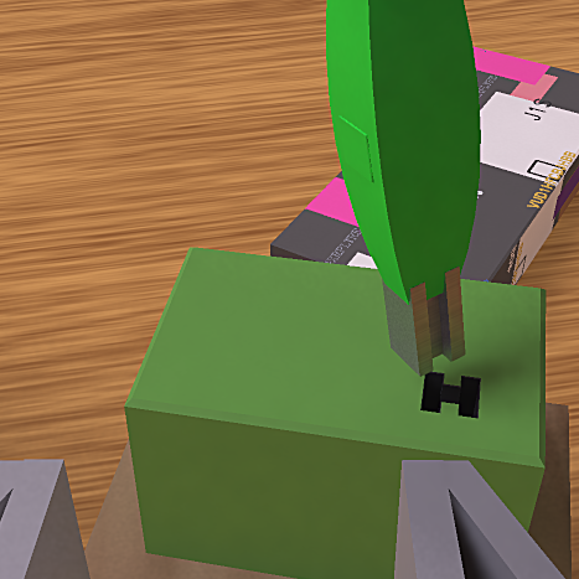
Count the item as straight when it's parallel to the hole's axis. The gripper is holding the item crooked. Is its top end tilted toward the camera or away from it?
away

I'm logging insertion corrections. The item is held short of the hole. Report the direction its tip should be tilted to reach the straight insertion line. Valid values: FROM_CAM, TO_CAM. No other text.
FROM_CAM

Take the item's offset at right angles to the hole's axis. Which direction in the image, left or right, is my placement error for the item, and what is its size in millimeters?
Left, 3.3 mm

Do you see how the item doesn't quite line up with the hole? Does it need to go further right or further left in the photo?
It needs to go further right.

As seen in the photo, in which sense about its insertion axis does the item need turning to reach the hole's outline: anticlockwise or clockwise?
clockwise

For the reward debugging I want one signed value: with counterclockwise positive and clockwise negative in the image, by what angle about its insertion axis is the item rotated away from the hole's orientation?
38.1°

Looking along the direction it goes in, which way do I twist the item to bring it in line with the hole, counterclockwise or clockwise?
Twist it 38.1° clockwise.

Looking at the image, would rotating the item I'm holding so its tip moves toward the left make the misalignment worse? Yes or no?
No

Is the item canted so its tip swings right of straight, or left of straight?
Right

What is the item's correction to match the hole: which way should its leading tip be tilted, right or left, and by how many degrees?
Left, 9.9 degrees
